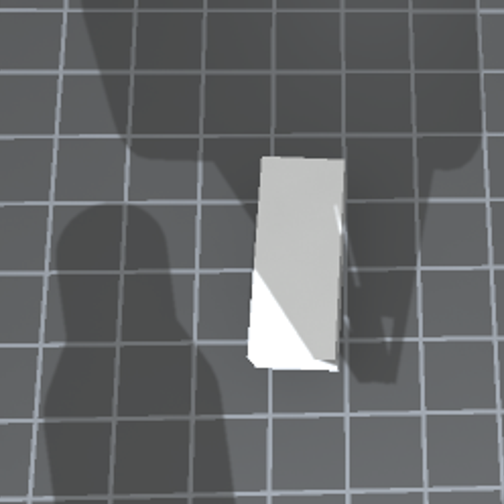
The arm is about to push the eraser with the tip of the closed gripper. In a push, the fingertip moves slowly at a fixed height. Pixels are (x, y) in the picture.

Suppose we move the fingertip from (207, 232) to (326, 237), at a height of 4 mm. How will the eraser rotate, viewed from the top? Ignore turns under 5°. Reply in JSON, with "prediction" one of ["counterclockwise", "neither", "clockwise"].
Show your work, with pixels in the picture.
In the picture, it goes mostly right.
The center of mass is at (300, 264).
The push's line passes above the center of mass.
Pushing right, above the center of mass, turns it clockwise.
Answer: {"prediction": "clockwise"}
